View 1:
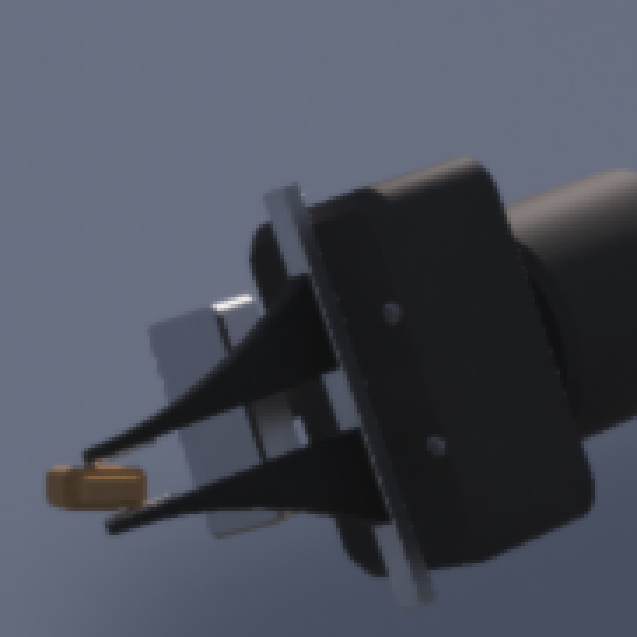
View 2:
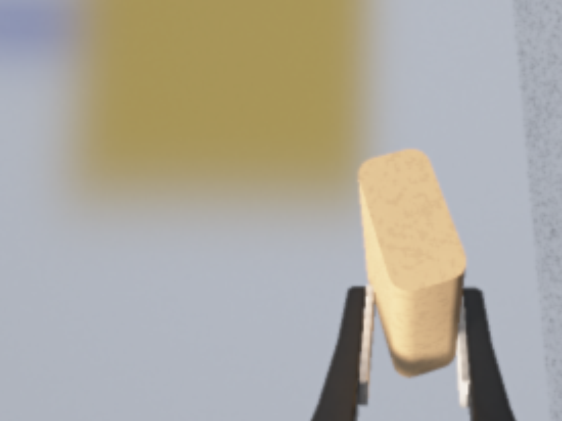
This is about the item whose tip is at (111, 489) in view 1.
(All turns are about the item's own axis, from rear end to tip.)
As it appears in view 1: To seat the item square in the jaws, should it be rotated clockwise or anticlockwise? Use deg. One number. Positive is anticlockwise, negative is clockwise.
18
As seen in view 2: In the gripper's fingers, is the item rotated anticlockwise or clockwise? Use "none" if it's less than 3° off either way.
anticlockwise
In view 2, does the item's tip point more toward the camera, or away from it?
away
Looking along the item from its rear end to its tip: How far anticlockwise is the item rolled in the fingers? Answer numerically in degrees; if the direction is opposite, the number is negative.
18
